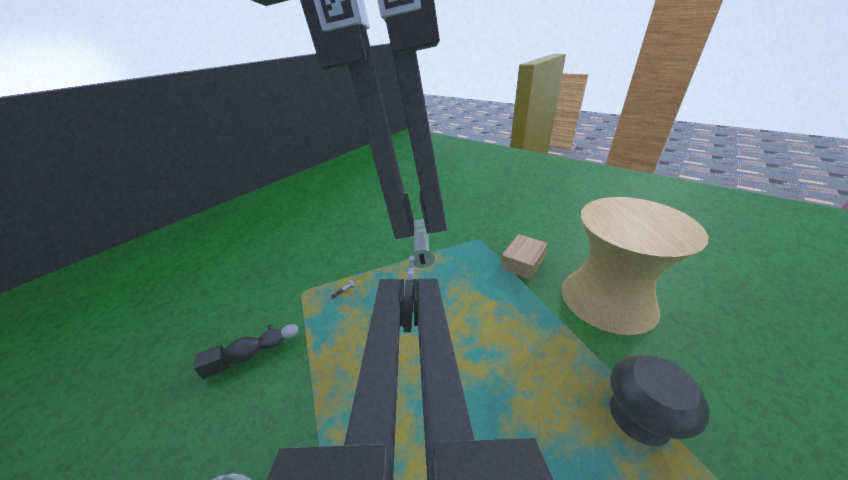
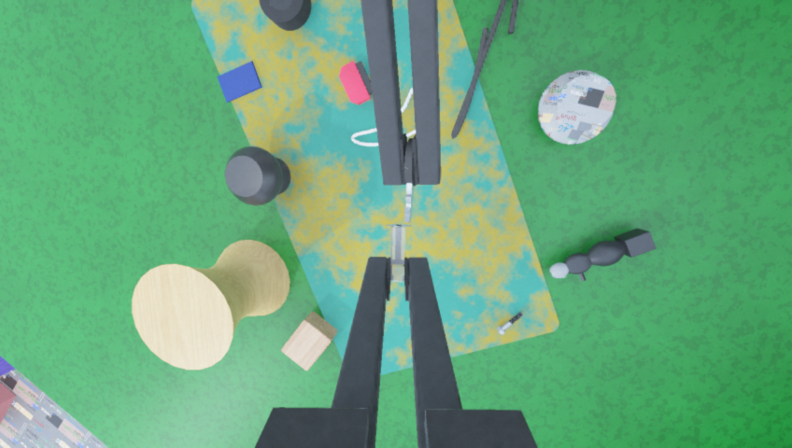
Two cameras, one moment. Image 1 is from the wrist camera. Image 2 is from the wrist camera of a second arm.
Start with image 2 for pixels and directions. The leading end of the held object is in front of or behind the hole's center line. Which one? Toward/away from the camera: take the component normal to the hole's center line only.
in front
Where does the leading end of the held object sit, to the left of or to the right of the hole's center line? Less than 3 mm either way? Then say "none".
right
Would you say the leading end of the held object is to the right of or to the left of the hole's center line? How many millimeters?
right, 4.6 mm
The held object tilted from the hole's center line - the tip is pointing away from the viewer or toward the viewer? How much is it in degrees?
toward, 6°
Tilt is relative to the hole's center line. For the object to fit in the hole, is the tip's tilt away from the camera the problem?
No
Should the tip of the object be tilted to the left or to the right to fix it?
The tip should be tilted to the right.
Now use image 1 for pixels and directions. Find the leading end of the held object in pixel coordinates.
(412, 255)
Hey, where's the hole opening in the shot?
(422, 259)
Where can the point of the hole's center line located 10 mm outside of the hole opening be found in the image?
(422, 272)
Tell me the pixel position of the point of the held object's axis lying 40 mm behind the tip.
(407, 323)
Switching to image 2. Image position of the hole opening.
(398, 225)
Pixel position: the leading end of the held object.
(407, 222)
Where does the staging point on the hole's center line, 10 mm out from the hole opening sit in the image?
(398, 206)
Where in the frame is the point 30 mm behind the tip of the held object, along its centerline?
(412, 164)
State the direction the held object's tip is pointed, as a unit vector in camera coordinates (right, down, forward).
[-0.09, 1.00, -0.02]
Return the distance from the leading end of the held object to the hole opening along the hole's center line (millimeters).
2.2 mm
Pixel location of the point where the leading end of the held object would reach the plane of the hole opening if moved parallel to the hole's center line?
(407, 226)
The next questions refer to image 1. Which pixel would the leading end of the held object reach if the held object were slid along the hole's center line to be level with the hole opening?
(412, 252)
